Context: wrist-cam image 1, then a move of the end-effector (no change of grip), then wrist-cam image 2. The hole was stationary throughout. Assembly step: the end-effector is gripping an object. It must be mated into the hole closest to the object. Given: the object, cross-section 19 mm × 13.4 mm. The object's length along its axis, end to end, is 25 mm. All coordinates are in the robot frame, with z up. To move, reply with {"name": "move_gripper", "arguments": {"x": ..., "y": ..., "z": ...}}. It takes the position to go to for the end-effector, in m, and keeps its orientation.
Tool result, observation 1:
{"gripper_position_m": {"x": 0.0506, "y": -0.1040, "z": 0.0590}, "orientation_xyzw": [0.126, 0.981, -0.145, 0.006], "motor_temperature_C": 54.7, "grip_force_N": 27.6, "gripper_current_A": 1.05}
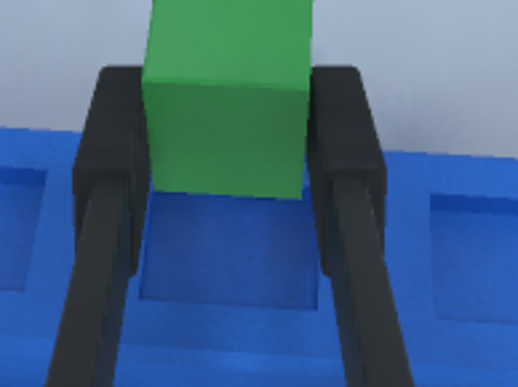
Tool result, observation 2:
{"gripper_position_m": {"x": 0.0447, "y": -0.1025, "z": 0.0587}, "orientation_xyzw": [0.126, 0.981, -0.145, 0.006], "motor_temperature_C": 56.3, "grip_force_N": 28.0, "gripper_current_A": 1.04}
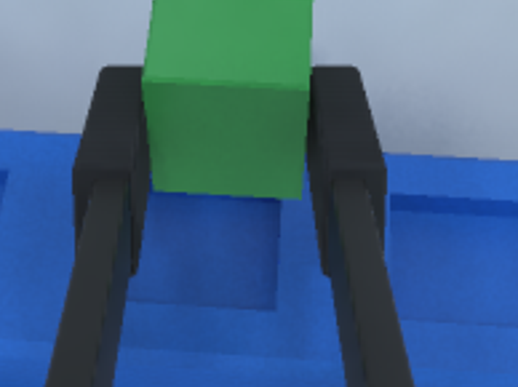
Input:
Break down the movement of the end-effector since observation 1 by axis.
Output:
{"x": -0.0059, "y": 0.0015, "z": -0.0003}

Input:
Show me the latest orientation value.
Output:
[0.126, 0.981, -0.145, 0.006]

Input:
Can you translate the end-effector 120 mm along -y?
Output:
{"name": "move_gripper", "arguments": {"x": 0.0447, "y": -0.2225, "z": 0.0587}}
